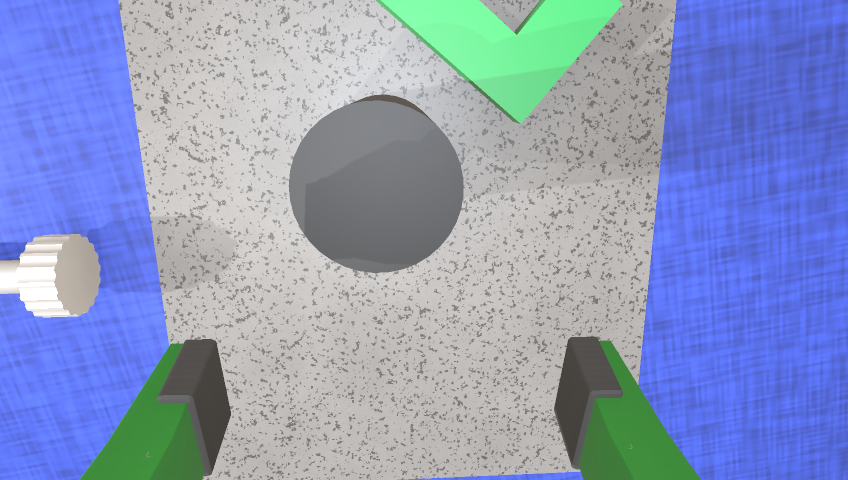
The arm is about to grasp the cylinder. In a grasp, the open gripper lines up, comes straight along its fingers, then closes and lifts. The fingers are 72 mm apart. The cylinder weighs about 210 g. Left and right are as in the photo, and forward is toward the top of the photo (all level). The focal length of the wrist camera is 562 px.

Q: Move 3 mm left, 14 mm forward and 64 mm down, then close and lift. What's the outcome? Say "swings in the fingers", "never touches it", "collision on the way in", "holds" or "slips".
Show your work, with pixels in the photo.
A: Open fingertips: [269, 234] and [496, 235]
Their height above the table: 103 mm
Way in: clear.
The fingers overlap it by 2 mm from their tips.
They meet a corner or a slope.
That's too steep for friction to hold.
Answer: slips
